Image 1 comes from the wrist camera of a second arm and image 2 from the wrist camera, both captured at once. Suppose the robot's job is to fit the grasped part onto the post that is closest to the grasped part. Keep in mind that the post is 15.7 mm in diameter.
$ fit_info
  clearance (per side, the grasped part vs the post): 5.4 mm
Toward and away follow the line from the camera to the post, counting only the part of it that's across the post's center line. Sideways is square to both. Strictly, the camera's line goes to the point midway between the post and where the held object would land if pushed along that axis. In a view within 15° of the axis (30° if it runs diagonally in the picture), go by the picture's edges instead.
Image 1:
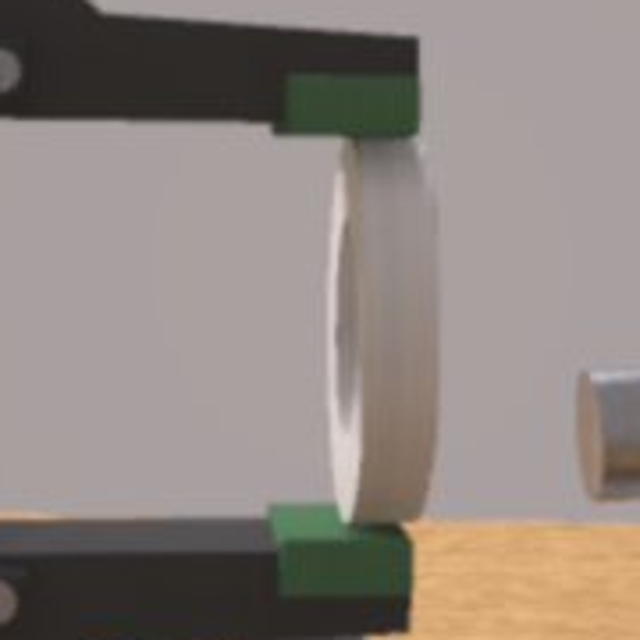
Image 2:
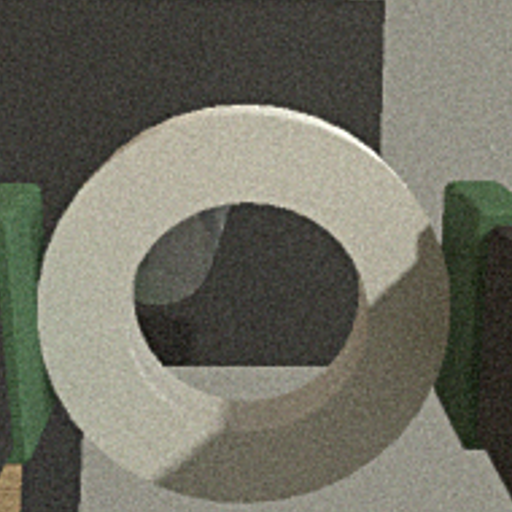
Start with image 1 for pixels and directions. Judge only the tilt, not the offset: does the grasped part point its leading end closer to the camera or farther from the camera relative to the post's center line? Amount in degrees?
Farther, 1 deg

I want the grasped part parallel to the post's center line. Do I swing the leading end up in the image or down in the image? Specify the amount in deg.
Up, 4 deg

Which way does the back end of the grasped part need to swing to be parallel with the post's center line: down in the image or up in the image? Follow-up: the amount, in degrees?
Down, 4 deg

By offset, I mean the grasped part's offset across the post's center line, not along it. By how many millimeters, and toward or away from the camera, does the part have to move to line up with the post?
2 mm away from the camera.

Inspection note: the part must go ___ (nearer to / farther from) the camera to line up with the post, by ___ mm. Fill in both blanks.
Farther from, 2 mm
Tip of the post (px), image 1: (588, 435)
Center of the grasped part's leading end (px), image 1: (415, 330)
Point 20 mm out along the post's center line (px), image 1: (420, 446)
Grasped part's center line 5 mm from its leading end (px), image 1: (372, 329)
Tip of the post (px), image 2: (155, 250)
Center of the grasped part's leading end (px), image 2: (247, 297)
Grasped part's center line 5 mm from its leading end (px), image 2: (247, 311)
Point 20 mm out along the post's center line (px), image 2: (129, 296)
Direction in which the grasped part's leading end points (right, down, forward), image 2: [-0.09, -0.29, 0.95]
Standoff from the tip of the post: 20 mm
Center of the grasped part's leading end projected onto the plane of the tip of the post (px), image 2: (255, 251)
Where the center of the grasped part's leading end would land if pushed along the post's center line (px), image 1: (583, 320)

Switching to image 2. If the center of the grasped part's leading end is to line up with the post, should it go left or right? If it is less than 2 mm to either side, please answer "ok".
Left

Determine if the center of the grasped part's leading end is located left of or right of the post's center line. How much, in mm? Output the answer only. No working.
Right, 13 mm
